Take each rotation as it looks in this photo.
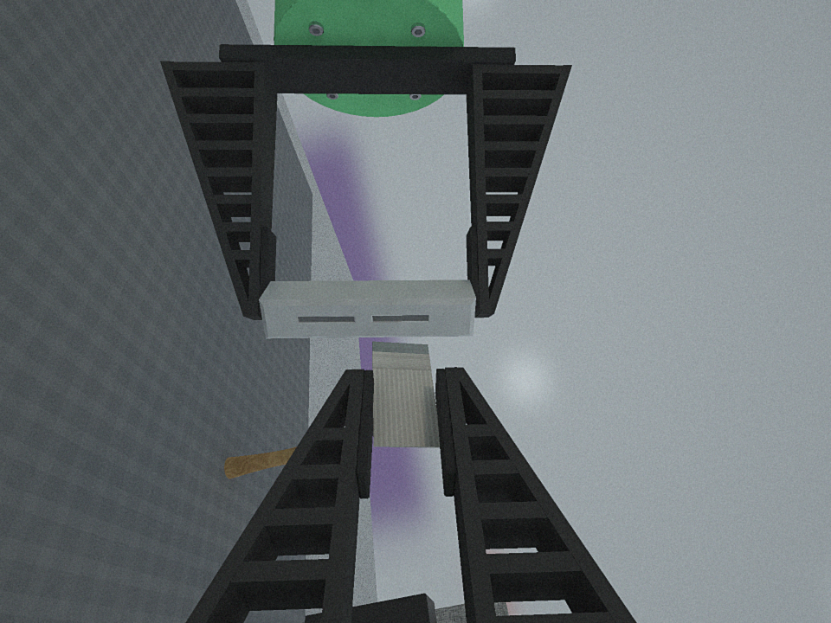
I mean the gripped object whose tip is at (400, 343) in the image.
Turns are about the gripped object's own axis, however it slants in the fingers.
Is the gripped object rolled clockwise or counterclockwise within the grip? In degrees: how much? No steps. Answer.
9° clockwise
